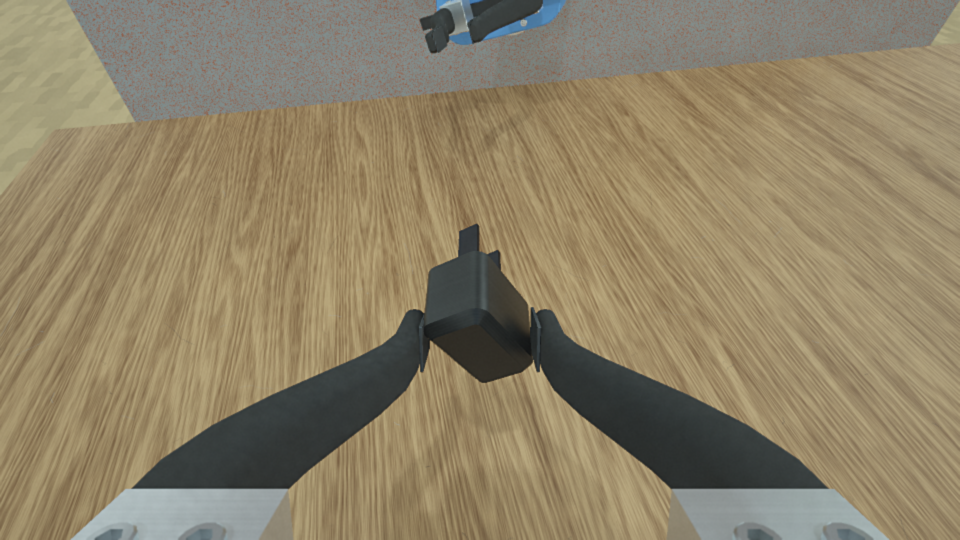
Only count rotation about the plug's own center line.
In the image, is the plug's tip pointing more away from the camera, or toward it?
Away
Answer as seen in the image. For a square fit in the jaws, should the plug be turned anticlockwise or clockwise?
Clockwise
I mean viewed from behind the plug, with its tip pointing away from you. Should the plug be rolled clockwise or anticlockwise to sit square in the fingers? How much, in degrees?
Clockwise, 31 degrees
